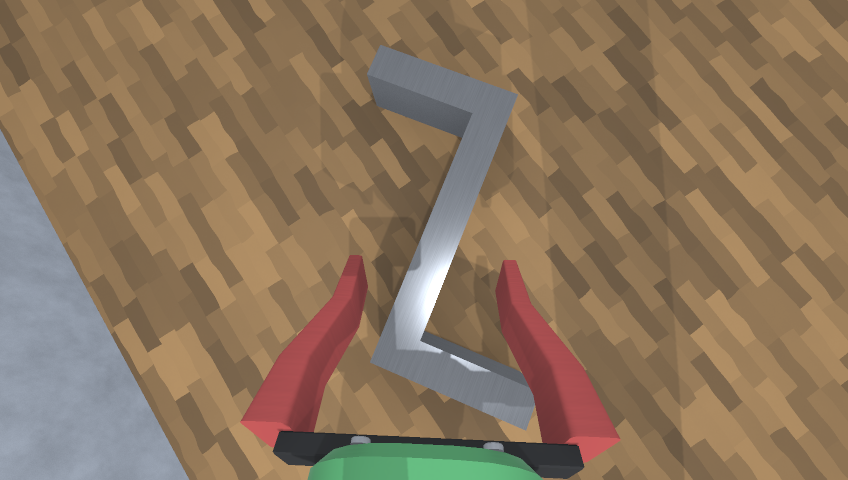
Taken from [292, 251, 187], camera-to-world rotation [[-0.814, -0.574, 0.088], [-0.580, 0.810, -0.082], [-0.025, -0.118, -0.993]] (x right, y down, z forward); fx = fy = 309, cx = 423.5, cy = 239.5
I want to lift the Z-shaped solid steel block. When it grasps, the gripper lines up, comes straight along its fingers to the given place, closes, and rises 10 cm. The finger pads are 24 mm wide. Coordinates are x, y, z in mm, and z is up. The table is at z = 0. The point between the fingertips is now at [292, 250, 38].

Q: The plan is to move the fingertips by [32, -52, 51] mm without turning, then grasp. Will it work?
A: No
